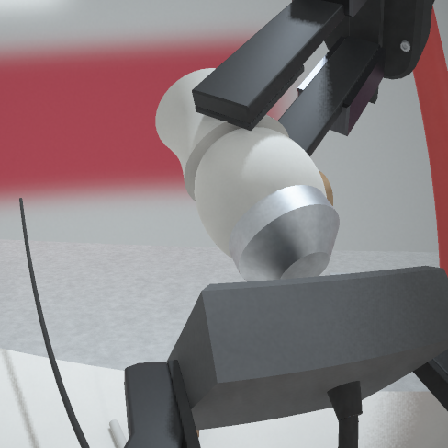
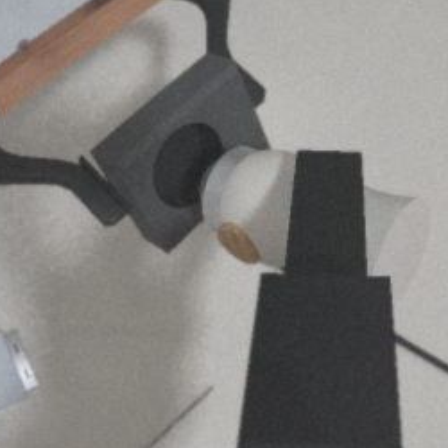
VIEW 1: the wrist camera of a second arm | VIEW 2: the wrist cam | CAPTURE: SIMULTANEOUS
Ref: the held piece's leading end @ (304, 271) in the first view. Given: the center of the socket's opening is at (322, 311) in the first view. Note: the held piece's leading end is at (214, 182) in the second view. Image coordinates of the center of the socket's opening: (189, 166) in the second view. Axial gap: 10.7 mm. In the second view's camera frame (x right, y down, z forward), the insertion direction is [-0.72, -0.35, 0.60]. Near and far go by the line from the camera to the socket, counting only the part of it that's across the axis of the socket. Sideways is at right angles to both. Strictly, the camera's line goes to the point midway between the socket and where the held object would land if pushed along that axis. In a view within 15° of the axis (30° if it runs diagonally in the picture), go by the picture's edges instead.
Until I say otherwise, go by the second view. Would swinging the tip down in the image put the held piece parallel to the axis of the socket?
no
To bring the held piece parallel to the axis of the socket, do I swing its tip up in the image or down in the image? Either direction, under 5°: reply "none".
none
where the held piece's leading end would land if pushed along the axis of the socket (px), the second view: (191, 171)
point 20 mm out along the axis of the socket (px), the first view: (295, 230)
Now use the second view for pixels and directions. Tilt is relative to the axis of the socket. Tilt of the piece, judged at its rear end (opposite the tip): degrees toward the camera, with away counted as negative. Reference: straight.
-9.8°
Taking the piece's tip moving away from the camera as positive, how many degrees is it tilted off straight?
-9.8°
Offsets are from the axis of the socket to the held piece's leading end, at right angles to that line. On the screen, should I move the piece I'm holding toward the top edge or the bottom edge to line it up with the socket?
top
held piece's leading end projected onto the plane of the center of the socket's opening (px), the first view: (318, 316)
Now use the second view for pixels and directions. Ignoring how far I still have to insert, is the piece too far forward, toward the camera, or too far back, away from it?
It's too far back.
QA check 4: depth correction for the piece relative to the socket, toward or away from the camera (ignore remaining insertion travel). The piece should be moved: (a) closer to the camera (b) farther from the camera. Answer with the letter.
a
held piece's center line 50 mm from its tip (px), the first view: (219, 136)
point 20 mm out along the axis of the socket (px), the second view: (232, 186)
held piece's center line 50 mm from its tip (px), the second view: (360, 240)
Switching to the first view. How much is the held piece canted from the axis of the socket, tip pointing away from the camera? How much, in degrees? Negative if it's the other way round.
-1.4
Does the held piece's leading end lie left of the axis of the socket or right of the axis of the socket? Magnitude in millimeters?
left, 1 mm
